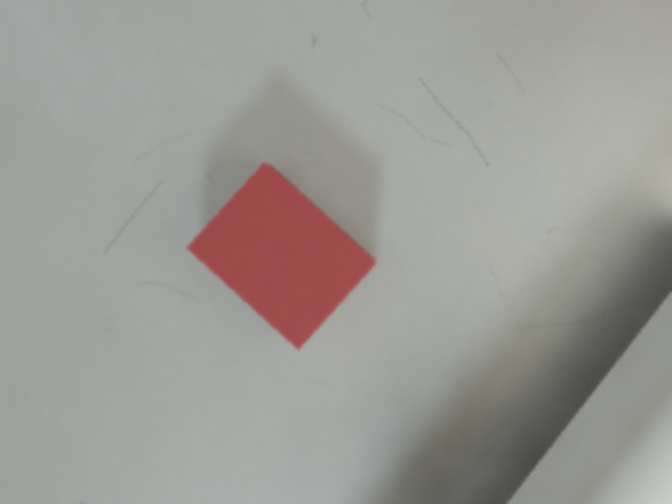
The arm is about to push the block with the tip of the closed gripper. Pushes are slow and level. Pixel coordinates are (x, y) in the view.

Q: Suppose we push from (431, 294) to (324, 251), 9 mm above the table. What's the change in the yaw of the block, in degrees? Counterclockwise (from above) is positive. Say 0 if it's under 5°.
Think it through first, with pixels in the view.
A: In the view, it goes mostly left.
The center of mass is at (284, 253).
The push's line passes above the center of mass.
Pushing left, above the center of mass, turns it counterclockwise.
Answer: 10
